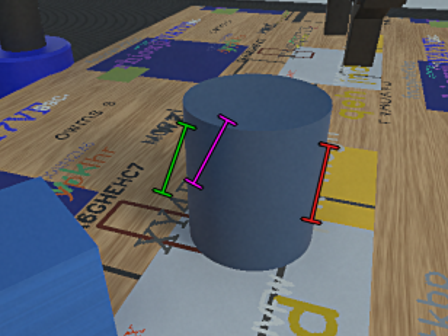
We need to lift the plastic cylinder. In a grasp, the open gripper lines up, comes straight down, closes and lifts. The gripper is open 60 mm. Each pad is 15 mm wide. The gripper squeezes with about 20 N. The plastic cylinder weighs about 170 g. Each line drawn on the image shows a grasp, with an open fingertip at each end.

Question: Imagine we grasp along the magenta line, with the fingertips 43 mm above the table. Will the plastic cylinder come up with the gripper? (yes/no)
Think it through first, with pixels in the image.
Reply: Open fingertips: [193, 183] and [227, 120]
Way in: clear.
The fingers overlap it by 25 mm from their tips.
Width at the pads: 55 mm
Once gripped, the pads press on it about 25° from head-on.
Weight: about 170 g
Center of mass: [253, 168], 19 mm horizontally from the middle of where it's gripped
The pads can hold that.
Answer: yes
